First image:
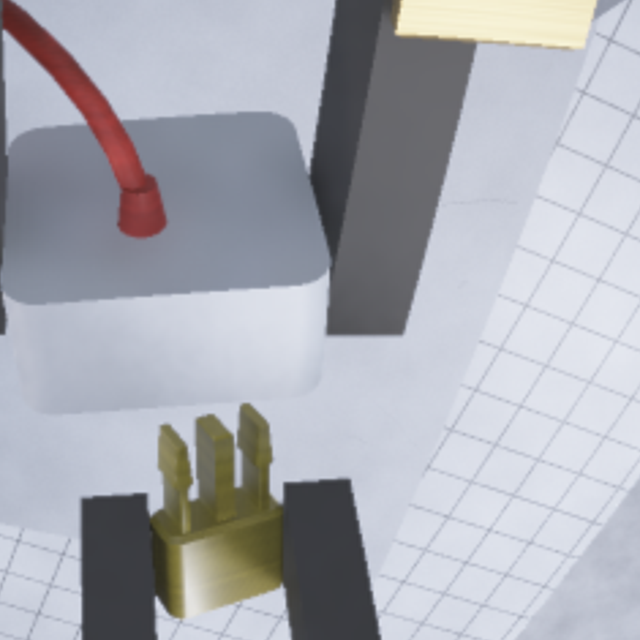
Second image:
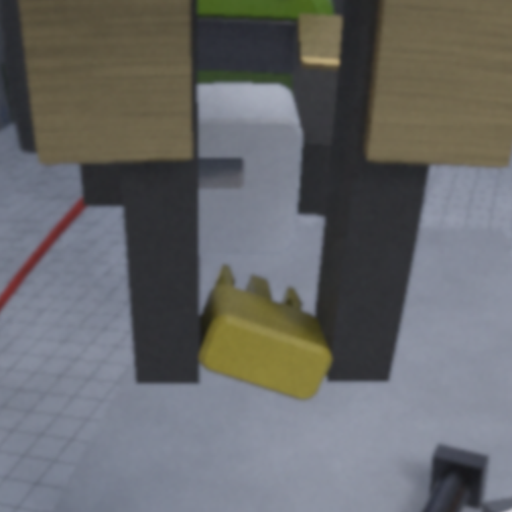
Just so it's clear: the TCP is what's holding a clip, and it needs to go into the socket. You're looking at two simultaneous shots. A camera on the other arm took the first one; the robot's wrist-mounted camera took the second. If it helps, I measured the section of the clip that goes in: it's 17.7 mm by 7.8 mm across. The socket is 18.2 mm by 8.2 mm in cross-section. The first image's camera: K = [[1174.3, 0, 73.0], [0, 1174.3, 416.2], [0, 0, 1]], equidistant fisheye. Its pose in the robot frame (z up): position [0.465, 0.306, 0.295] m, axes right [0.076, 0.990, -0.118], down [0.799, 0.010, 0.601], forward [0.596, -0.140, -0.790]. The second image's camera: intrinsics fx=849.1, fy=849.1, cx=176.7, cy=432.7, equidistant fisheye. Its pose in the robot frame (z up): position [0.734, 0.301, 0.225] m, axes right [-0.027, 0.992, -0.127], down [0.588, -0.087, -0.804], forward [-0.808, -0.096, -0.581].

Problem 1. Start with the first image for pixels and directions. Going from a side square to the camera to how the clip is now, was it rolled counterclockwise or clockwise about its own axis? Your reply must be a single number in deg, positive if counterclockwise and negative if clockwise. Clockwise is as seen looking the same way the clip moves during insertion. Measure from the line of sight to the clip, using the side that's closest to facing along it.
-24
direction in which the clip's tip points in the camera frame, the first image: [-0.09, -0.86, -0.50]

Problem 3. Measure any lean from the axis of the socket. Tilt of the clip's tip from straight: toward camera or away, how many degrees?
Away, 18°

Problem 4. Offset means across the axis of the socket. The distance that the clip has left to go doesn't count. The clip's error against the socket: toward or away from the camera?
Away

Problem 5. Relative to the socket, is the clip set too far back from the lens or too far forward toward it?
Too far back from the lens, 11 mm.
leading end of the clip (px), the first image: [214, 424]
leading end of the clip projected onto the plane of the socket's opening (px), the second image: [243, 212]

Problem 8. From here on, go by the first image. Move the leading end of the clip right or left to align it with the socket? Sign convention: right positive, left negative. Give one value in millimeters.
-9

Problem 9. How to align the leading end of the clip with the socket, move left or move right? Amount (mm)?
left, 9 mm
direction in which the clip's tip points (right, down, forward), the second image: [0.01, -0.49, 0.87]
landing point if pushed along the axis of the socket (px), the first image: [211, 279]

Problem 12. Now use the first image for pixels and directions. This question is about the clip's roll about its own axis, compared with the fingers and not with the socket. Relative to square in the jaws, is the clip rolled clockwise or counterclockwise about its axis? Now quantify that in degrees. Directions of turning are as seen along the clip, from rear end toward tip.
clockwise, 20°
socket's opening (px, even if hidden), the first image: [150, 337]
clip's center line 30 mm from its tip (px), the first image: [218, 573]
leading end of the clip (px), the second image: [252, 292]
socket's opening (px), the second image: [204, 173]
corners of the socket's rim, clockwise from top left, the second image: [163, 158], [245, 157], [244, 188], [164, 189]
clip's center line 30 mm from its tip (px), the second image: [264, 352]

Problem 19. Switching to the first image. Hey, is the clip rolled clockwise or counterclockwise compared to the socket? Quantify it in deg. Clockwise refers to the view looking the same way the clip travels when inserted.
clockwise, 20°

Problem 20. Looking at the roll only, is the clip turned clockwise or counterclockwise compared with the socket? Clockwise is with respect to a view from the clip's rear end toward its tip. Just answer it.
clockwise
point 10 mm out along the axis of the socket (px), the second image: [205, 196]
